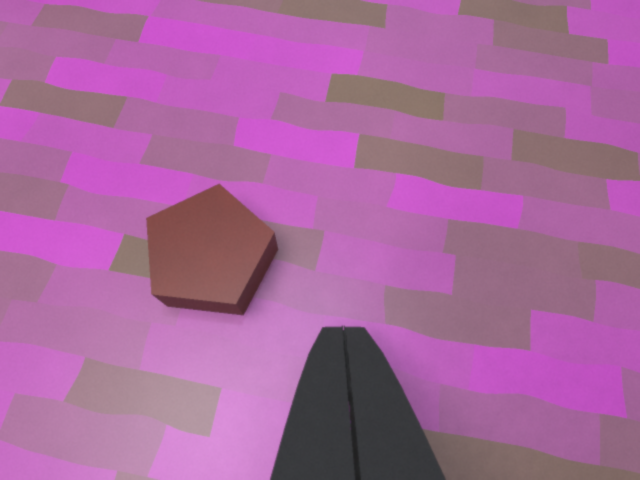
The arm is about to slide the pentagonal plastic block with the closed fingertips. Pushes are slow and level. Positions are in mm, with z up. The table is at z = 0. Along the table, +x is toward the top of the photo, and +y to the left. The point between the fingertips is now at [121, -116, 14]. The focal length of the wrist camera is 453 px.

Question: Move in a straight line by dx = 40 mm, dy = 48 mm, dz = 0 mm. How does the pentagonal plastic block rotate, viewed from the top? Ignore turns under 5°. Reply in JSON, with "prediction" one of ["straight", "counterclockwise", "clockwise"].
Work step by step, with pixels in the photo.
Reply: The push goes from [343, 330] to [223, 231].
In the photo, it goes mostly left.
The center of mass is at [211, 253]. Projected to the push's height, it's at [208, 249].
The push's line passes above the center of mass.
Pushing left, above the center of mass, turns it counterclockwise.
Answer: {"prediction": "counterclockwise"}
